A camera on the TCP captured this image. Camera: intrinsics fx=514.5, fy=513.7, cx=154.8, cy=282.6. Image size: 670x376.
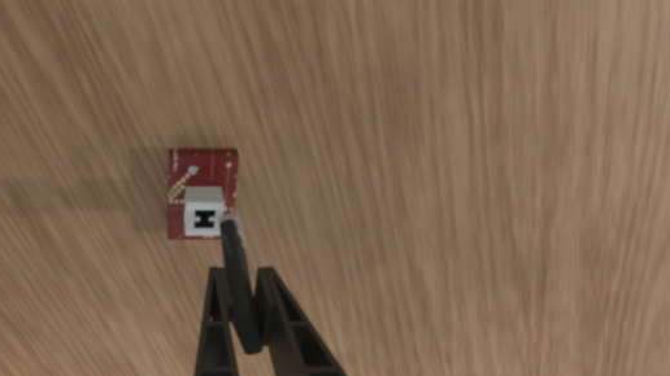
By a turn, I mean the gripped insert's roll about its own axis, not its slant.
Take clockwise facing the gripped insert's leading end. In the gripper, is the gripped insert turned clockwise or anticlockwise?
Clockwise
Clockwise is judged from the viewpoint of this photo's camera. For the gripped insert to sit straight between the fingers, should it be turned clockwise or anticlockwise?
Clockwise
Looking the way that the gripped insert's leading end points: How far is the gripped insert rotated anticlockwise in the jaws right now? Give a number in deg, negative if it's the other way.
22
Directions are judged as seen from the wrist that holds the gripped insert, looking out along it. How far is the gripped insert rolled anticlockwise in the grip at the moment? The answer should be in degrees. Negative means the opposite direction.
22
